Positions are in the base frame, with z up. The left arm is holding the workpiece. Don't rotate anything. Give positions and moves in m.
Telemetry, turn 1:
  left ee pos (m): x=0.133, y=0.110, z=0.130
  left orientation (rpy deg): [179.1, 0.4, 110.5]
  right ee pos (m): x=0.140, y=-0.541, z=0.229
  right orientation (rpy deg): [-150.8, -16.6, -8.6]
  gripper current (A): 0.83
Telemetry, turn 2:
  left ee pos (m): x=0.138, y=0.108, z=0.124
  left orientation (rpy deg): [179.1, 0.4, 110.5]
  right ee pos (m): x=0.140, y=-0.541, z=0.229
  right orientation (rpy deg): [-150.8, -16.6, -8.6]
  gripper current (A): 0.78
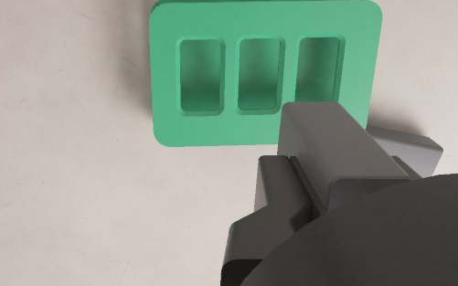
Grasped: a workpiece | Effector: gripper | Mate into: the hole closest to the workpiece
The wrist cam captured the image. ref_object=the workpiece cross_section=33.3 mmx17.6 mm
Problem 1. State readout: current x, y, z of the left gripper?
x=0.138, y=0.108, z=0.124

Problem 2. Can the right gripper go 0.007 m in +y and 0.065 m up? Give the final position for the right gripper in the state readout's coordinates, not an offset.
x=0.140, y=-0.534, z=0.294
